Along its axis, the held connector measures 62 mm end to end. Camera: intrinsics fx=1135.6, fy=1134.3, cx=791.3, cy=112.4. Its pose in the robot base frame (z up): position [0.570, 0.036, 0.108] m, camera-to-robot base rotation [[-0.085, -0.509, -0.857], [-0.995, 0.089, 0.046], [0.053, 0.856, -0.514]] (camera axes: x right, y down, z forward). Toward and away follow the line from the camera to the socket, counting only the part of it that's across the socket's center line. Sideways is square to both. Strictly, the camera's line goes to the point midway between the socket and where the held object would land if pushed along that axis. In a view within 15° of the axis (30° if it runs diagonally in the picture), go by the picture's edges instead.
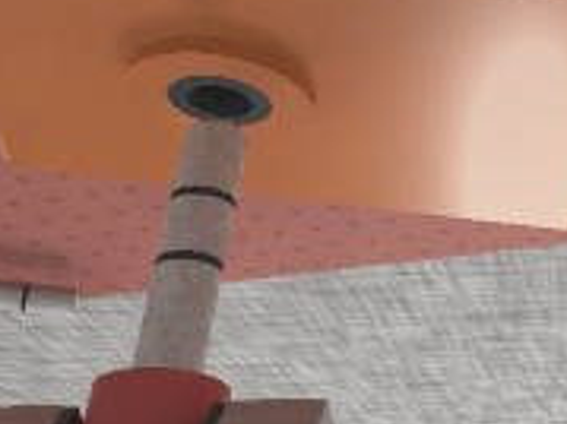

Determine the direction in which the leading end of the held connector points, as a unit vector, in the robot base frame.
[-0.01, 0.03, -1.00]
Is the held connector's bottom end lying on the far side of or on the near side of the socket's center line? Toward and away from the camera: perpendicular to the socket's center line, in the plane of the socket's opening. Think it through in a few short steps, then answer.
Leading end at [218, 128], socket at [220, 101]
Gap along the axis ≈ 5.4 mm
Pushed straight in, it lands at [228, 88]
Its miss has a component of 13.9 px to the near side
Scale that way ≈ 4.29 px/mm
Offset = 13.9 / 4.29 = 3.2 mm
So: Near side
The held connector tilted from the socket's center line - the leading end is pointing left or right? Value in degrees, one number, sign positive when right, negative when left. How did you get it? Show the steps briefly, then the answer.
Leading end at [218, 128]
30 mm back along its center line: [163, 388]
If it were straight, that would be at [156, 390]
The difference has a component of 7.0 px right
At about 11.38 px/mm, that's 7.0 / 11.38 = 0.6 mm
Its rear end leans asin(0.6 / 30) = 1° that way, so its leading end points left
So: -1
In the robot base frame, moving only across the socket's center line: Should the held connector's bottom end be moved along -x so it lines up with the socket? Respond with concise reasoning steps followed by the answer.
Move right ≈ -0.5 mm, along [-0.56, -0.83, 0.00]
Move to the far side ≈ 3.2 mm, along [-0.83, 0.56, 0.00]
x: -0.5 × -0.56 + 3.2 × -0.83 = -2.4 mm
So: Yes
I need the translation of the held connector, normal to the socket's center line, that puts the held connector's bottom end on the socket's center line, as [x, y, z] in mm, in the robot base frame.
[-2.4, 2.2, 0.0]
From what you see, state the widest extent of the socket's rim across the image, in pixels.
67
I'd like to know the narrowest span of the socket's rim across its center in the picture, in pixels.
30
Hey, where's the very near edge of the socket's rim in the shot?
[223, 86]
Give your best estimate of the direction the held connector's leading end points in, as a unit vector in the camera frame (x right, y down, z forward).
[-0.08, -0.85, 0.52]
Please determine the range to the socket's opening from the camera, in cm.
14.8 cm
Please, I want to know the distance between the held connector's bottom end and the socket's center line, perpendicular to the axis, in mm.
3.3
